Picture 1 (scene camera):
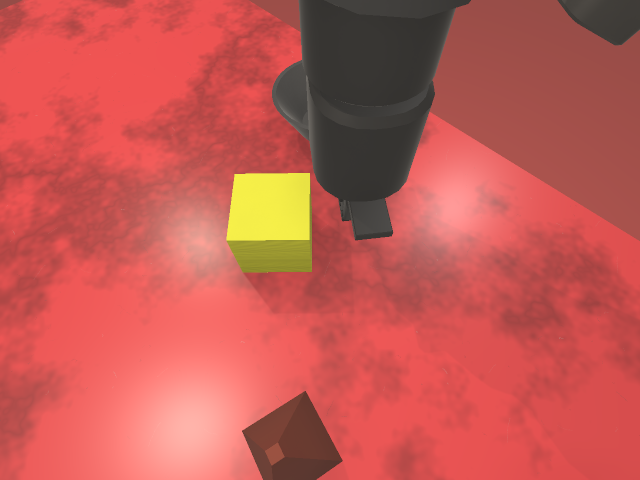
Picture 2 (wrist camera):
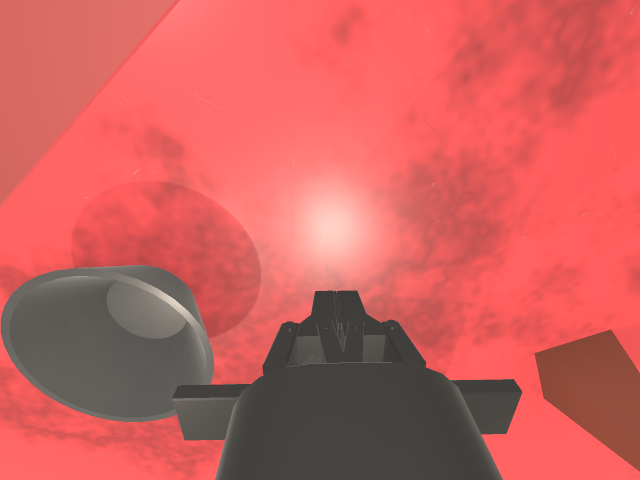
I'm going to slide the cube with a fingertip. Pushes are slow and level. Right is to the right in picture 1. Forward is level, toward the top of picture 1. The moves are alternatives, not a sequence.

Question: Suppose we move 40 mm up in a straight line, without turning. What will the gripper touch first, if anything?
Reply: Nothing

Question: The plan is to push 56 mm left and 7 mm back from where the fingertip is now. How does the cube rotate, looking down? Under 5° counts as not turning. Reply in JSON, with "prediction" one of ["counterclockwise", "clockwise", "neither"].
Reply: {"prediction": "counterclockwise"}

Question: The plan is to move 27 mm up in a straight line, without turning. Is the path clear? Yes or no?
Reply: Yes

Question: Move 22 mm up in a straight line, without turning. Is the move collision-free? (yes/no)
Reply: yes
